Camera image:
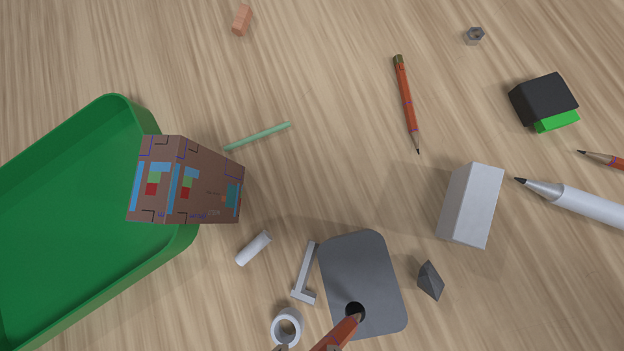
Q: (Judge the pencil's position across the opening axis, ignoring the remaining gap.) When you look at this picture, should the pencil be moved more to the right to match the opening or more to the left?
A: left
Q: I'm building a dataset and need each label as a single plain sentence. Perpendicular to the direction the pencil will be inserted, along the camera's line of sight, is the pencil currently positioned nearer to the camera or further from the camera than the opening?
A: It is positioned nearer to the camera.
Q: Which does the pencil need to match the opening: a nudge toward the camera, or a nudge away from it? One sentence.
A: It needs a nudge away from the camera.
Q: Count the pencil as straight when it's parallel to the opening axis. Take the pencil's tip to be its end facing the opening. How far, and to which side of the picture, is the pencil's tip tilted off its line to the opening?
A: 19° to the right
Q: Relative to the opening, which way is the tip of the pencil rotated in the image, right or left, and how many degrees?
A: Right, 19 degrees
